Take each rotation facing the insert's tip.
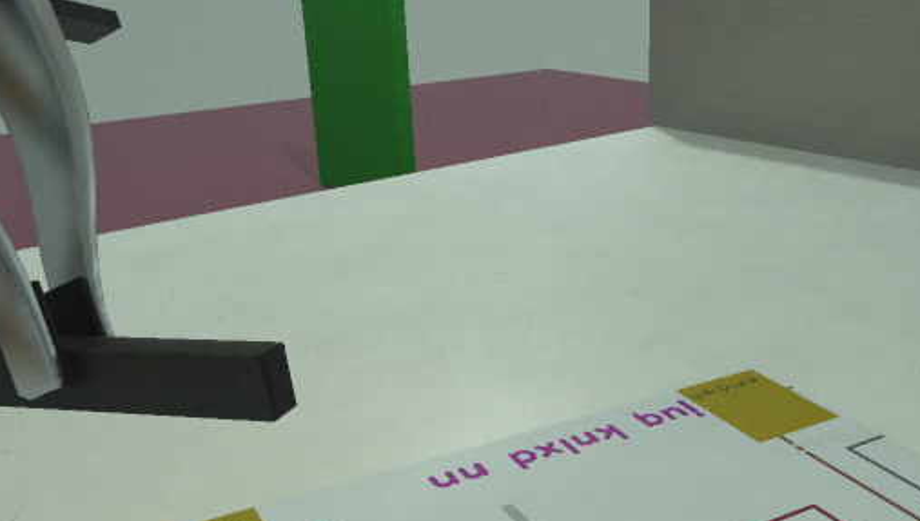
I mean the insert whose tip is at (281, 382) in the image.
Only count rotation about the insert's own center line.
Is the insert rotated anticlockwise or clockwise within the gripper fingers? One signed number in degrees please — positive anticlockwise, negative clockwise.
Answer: 14
